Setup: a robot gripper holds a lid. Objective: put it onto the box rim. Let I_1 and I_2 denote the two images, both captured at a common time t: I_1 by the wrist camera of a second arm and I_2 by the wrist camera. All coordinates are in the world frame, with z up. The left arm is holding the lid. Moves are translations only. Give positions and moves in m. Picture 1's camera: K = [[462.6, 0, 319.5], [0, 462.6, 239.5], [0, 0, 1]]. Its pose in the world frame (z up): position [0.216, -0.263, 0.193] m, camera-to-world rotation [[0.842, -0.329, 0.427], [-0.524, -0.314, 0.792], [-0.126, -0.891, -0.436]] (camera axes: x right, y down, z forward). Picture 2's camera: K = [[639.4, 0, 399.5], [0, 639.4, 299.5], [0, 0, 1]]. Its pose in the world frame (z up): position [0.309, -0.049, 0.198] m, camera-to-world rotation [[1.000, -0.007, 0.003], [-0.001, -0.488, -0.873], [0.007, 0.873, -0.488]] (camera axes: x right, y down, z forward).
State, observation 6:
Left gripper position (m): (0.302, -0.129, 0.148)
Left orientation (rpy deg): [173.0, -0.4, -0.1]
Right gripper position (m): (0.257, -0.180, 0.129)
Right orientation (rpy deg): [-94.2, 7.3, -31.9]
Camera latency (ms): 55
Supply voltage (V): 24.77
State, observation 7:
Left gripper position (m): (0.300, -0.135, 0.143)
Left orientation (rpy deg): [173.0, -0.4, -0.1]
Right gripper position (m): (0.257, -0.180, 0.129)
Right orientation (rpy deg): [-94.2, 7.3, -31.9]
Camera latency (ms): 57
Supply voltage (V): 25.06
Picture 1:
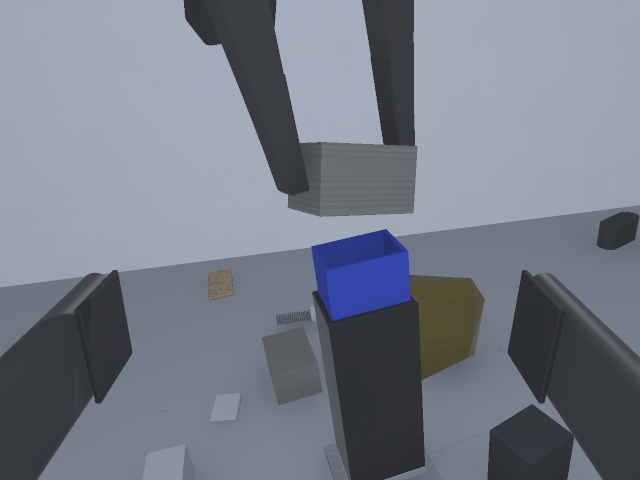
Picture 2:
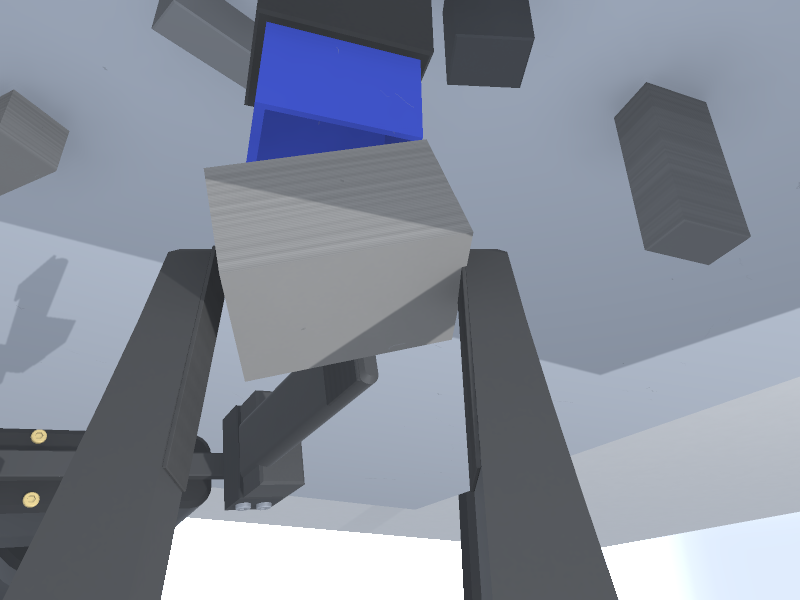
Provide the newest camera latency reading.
57 ms
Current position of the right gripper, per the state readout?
(0.257, -0.180, 0.129)
